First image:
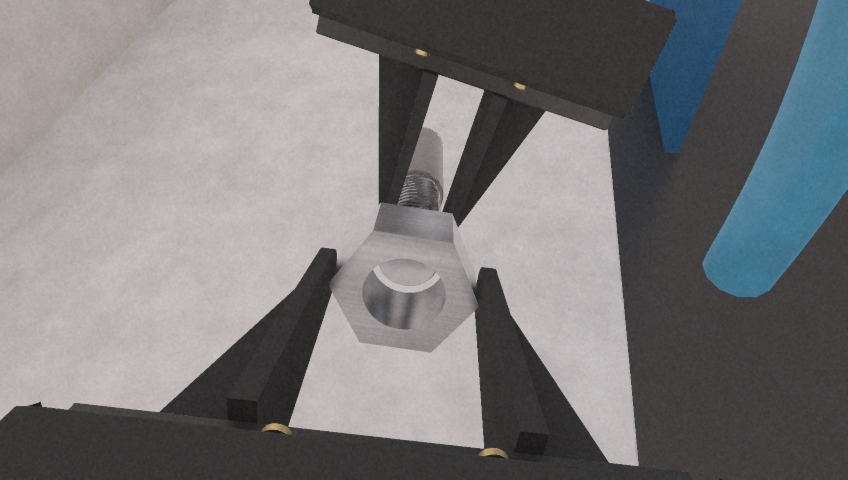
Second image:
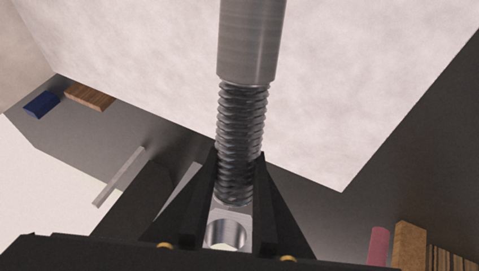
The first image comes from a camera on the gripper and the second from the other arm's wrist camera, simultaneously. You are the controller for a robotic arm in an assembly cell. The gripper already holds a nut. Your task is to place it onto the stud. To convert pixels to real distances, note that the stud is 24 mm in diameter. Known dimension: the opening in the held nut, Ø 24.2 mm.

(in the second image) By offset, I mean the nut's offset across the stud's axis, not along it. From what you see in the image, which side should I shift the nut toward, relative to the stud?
The right
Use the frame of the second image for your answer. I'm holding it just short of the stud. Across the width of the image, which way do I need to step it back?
To the right.
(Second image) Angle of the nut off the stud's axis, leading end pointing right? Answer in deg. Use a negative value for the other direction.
0.0
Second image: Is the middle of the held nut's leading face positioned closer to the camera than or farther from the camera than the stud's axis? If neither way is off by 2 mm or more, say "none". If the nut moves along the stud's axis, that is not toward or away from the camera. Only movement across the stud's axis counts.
closer
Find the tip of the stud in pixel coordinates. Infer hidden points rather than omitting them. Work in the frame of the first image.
(408, 260)
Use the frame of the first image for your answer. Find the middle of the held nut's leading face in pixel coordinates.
(408, 261)
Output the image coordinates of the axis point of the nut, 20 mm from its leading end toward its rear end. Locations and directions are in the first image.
(404, 294)
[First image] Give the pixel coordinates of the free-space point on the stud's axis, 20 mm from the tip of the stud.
(404, 289)
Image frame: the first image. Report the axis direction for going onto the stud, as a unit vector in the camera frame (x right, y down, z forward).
[0.03, -0.44, 0.90]
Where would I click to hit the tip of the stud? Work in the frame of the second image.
(233, 194)
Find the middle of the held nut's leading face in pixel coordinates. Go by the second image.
(225, 234)
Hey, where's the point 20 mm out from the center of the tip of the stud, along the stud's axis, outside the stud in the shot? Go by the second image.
(230, 221)
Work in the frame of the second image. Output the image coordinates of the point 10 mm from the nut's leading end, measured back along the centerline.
(223, 247)
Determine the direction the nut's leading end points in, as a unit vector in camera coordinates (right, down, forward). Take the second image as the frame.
[0.09, -0.89, -0.45]
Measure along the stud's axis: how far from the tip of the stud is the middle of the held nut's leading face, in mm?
19.7 mm
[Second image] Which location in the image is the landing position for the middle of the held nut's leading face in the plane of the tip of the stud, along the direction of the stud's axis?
(227, 206)
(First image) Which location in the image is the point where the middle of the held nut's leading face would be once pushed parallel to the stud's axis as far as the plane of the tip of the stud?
(411, 235)
